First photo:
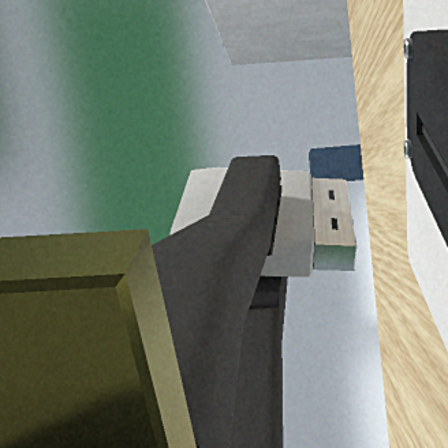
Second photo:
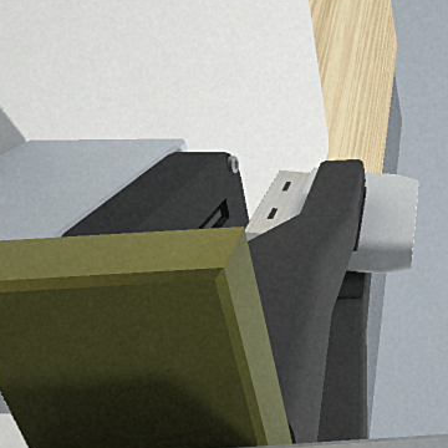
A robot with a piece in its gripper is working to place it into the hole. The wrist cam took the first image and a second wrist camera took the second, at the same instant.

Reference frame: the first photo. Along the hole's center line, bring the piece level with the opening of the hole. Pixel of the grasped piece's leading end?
(439, 212)

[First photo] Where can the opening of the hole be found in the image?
(431, 150)

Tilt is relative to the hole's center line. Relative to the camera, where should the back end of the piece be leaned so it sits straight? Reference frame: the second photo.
Toward the camera

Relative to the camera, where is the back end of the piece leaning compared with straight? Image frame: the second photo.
Away from the camera

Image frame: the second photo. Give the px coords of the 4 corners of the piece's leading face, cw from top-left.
(278, 169), (279, 190), (244, 255), (242, 231)

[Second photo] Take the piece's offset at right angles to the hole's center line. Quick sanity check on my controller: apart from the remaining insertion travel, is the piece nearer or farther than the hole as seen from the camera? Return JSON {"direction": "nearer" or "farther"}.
{"direction": "nearer"}

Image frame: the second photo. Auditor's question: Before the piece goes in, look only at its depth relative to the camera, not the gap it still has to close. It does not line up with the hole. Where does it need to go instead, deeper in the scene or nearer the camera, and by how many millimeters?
Deeper in the scene, 13.2 mm

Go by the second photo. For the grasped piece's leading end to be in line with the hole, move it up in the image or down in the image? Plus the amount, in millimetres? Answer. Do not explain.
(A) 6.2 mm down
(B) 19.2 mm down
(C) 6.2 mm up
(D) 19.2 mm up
A

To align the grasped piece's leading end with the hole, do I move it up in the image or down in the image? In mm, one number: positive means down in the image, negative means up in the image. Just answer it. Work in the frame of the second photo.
6.2

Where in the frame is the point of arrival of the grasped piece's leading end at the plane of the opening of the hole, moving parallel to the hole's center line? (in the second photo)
(180, 209)

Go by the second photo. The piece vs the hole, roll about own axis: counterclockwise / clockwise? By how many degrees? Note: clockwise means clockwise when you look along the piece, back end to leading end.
counterclockwise, 2 degrees

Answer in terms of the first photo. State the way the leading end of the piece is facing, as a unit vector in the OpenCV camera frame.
[0.99, 0.04, 0.13]

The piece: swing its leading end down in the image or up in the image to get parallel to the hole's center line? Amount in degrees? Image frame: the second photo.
down, 5 degrees

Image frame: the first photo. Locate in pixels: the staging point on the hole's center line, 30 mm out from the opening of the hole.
(300, 161)

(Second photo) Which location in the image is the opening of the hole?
(204, 233)

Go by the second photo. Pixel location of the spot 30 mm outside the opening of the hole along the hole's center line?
(317, 233)

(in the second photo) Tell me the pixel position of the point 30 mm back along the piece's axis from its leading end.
(388, 219)

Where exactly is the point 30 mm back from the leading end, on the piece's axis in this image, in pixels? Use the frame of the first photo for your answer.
(213, 215)

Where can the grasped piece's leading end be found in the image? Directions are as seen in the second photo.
(263, 209)

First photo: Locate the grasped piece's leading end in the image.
(350, 221)
